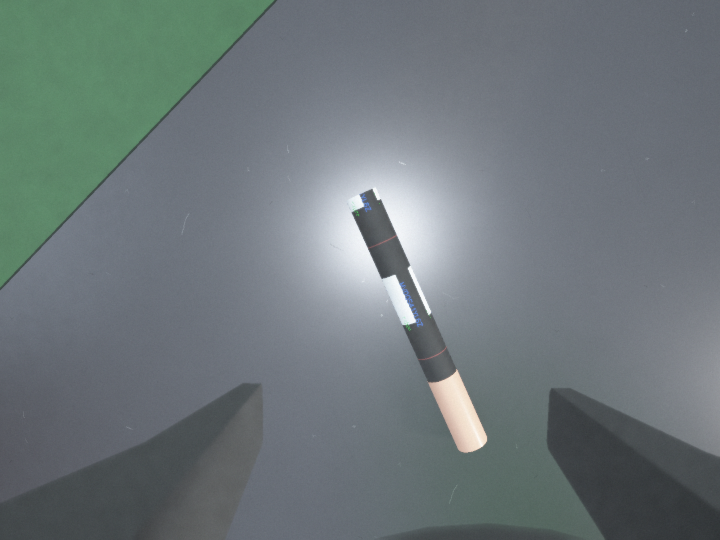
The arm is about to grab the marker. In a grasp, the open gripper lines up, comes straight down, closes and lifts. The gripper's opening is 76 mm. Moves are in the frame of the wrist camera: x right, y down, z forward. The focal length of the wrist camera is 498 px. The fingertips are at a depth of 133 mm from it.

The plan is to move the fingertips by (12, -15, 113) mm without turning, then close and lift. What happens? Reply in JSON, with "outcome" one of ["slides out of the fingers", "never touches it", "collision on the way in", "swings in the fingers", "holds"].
{"outcome": "slides out of the fingers"}

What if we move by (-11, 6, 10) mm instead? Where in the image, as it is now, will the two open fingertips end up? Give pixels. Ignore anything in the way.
(230, 423) and (494, 427)

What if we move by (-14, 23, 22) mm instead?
(231, 464) and (475, 468)

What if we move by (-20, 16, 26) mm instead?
(216, 437) and (453, 441)
